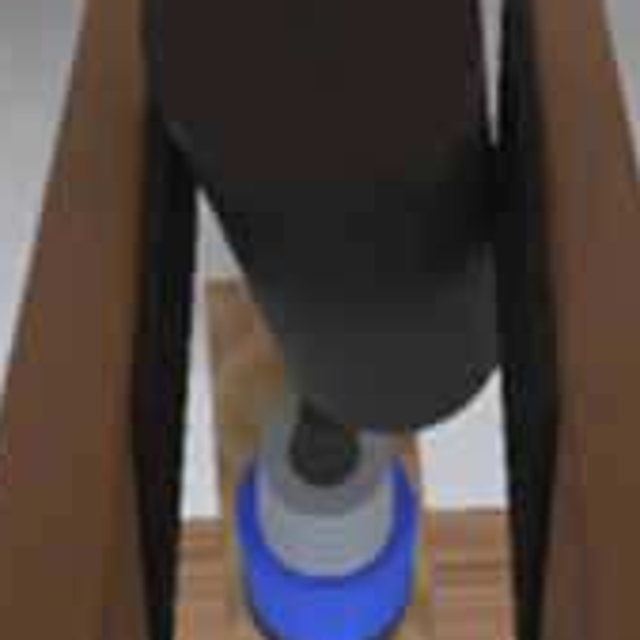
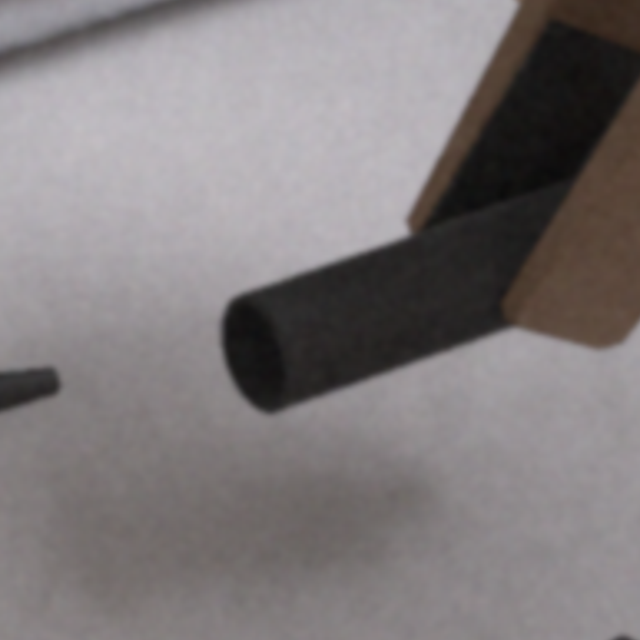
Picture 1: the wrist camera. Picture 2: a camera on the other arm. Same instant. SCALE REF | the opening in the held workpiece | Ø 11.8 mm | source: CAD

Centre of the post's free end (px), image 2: (54, 380)
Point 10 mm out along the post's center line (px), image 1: (322, 364)
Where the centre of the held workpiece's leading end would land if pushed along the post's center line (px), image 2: (72, 392)
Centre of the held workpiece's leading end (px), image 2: (253, 355)
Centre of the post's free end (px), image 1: (323, 408)
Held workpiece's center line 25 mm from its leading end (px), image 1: (362, 210)
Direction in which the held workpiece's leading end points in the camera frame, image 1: [0.08, 0.31, 0.95]
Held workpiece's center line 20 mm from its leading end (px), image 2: (406, 301)
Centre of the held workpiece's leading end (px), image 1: (392, 322)
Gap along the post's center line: 22 mm
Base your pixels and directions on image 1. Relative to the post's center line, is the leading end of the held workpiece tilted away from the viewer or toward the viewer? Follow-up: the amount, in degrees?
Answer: Away, 5 degrees
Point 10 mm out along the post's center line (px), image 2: (136, 363)
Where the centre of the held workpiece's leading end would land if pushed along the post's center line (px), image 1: (386, 424)
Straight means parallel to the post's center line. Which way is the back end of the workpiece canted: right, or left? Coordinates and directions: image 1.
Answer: It's canted left.
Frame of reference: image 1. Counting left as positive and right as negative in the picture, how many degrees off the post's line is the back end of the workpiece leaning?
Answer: 4°
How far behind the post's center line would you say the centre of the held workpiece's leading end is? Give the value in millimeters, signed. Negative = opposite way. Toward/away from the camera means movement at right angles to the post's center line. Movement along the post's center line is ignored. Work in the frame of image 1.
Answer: -1
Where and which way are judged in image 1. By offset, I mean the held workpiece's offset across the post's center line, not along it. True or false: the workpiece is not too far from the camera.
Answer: True
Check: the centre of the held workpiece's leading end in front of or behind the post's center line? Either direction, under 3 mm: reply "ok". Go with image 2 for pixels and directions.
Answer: In front
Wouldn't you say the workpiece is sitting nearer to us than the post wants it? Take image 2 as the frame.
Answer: Yes
